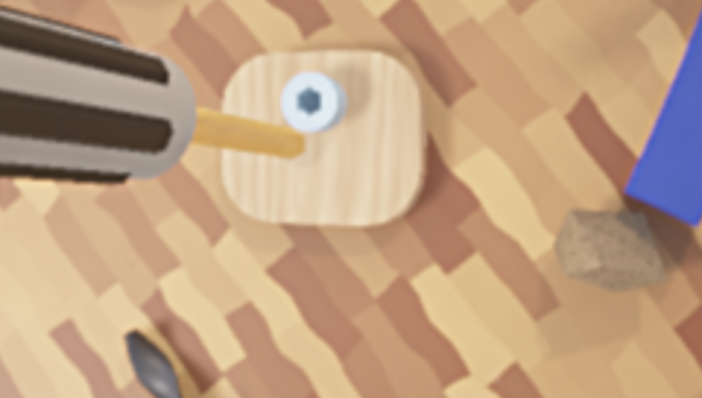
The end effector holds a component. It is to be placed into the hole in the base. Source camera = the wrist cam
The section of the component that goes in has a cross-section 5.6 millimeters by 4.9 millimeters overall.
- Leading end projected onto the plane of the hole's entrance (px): (349, 152)
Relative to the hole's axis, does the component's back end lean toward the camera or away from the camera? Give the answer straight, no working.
Away
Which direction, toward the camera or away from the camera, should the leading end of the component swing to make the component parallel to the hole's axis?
Away
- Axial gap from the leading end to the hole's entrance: 37.6 mm
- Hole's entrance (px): (309, 101)
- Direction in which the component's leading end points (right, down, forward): [0.50, 0.03, 0.86]
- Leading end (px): (293, 144)
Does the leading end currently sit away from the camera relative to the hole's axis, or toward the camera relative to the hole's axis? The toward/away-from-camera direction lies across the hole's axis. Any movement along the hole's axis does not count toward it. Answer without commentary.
Toward
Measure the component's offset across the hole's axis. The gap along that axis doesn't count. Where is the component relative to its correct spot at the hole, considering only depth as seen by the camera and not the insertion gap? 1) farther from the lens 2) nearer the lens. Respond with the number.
2
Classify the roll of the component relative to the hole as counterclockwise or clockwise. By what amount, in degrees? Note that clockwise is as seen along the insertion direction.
Can't tell exactly from this view: somewhere between 10° clockwise and 18° counterclockwise. I'd look again from closer, or from another side.
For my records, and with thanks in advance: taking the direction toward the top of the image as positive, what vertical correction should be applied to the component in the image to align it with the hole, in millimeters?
+8.7 mm
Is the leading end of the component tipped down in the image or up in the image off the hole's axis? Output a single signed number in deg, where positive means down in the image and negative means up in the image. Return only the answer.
1
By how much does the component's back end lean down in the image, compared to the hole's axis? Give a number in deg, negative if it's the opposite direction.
-1
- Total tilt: 5°
